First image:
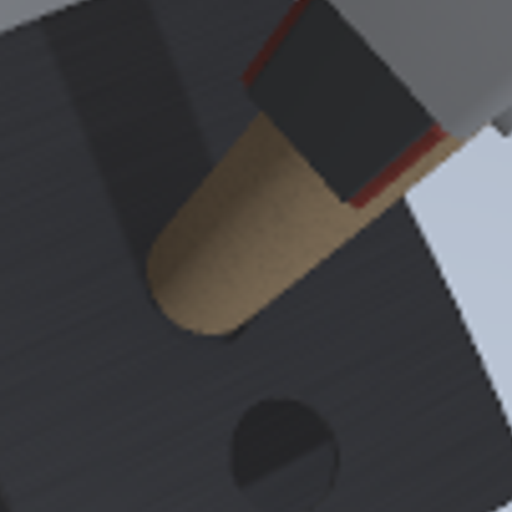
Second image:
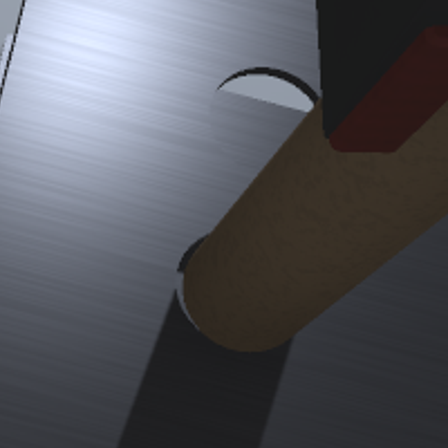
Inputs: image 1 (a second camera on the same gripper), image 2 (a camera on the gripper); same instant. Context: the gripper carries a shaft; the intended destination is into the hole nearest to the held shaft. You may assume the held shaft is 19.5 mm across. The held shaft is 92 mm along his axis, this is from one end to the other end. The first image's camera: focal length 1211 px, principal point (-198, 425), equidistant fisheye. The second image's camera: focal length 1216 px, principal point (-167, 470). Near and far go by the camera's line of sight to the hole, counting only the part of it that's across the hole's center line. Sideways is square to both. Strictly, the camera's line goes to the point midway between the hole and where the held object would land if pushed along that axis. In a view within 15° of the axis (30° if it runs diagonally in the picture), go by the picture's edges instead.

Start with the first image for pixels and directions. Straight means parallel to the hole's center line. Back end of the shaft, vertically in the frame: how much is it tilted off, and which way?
5°, up

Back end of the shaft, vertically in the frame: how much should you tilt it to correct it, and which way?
5°, down

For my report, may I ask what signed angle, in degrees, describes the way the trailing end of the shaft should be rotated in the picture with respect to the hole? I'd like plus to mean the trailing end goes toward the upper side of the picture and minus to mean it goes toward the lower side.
-5°

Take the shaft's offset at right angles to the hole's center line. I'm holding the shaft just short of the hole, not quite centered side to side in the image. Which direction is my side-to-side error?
Leftward.

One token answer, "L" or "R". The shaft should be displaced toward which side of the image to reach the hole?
R

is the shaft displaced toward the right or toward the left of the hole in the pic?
toward the left

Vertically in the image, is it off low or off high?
High
